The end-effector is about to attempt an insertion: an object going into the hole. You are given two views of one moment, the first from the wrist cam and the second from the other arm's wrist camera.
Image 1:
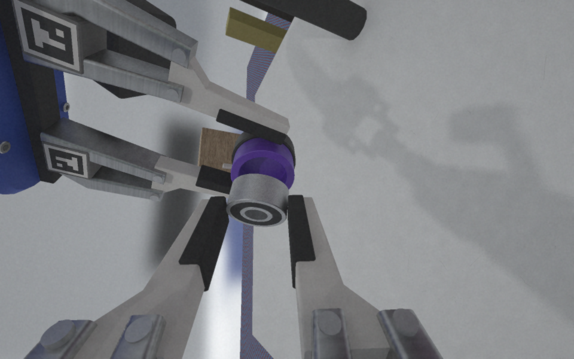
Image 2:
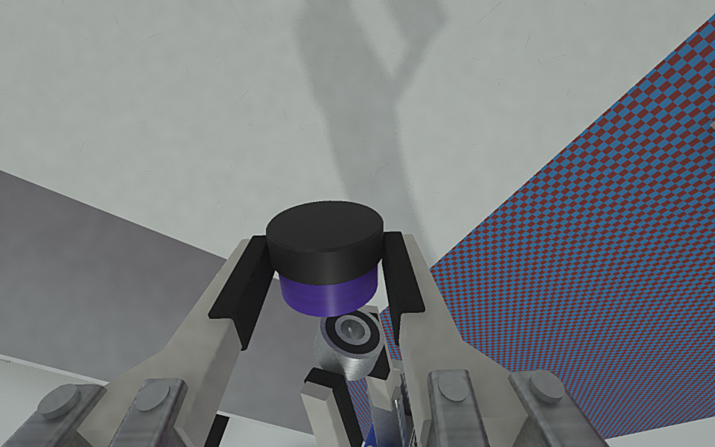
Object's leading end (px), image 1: (260, 190)
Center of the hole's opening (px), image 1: (262, 177)
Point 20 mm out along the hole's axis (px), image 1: (260, 205)
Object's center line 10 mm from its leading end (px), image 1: (256, 211)
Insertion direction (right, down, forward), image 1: [-0.03, -0.63, 0.77]
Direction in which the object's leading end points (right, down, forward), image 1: [0.10, -0.82, 0.57]
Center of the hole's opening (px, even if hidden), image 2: (330, 282)
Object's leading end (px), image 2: (352, 329)
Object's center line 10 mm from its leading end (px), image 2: (345, 347)
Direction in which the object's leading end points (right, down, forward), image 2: [0.28, -0.87, -0.41]
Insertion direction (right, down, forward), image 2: [-0.03, -0.91, -0.42]
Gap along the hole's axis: 18.6 mm
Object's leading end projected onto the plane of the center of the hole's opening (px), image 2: (351, 288)
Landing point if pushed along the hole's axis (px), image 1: (262, 165)

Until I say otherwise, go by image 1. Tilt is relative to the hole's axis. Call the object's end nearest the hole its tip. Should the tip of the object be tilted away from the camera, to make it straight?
Yes

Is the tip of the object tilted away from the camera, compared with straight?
No

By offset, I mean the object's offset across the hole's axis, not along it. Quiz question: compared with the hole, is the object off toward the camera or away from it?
Toward it

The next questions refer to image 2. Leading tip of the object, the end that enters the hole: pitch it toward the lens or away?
Away
